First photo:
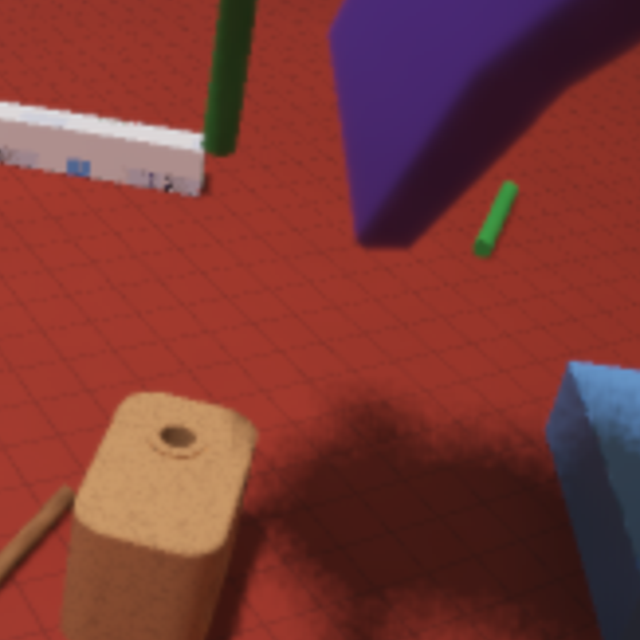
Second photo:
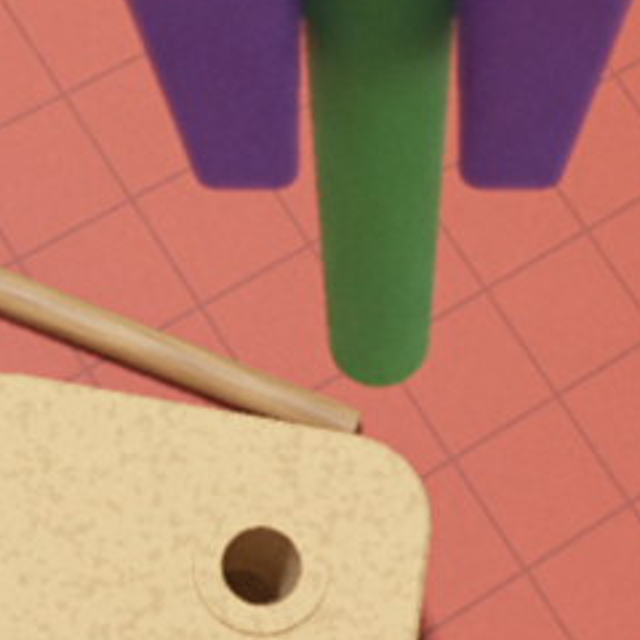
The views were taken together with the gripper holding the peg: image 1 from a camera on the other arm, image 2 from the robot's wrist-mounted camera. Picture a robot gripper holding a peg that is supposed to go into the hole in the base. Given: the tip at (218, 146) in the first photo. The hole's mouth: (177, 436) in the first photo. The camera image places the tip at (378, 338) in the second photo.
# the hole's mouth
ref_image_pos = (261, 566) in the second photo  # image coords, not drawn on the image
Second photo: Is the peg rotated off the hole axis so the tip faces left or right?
Right
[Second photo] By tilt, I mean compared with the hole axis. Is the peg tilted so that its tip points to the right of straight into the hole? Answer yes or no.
yes
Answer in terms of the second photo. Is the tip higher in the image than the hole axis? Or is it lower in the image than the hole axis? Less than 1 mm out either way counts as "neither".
neither
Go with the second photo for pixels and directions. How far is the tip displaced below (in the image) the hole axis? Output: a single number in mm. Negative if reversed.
-1
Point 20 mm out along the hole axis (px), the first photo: (188, 372)
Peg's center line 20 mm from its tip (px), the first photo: (229, 70)
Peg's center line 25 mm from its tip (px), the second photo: (378, 220)
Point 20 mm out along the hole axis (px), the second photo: (284, 527)
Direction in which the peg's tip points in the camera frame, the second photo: [0.00, 0.30, 0.95]
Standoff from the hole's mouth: 82 mm
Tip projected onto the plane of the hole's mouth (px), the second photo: (254, 560)
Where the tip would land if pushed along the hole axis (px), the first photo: (174, 438)
